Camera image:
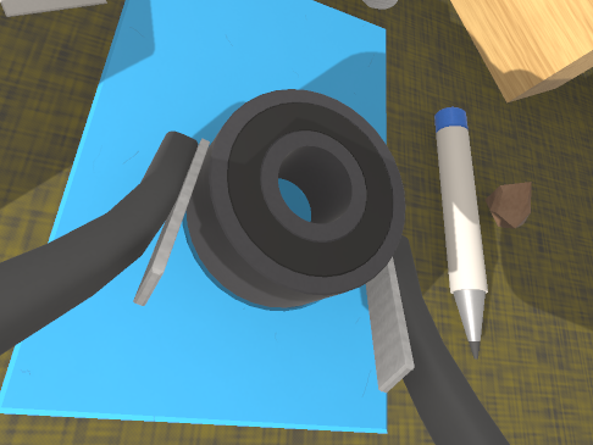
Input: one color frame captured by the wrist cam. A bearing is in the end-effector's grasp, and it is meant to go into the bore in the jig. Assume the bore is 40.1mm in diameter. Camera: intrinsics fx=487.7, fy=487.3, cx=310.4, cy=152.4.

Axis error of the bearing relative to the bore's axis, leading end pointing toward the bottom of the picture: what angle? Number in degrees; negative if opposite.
-0.5

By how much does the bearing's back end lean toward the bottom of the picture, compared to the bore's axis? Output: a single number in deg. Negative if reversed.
0.5

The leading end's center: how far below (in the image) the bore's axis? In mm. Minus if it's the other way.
0.3

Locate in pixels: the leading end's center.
[279, 211]

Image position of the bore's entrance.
[278, 211]

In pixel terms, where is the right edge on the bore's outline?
[358, 223]

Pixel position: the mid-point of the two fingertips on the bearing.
[290, 195]

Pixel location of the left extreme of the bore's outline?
[184, 197]

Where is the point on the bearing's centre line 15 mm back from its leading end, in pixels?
[309, 189]

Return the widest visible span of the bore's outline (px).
188 px

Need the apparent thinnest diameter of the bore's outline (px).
167 px

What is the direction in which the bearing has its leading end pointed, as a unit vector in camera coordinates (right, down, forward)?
[-0.42, 0.38, 0.82]

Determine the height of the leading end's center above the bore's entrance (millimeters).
1.1 mm

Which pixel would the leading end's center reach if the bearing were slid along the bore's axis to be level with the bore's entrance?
[277, 212]
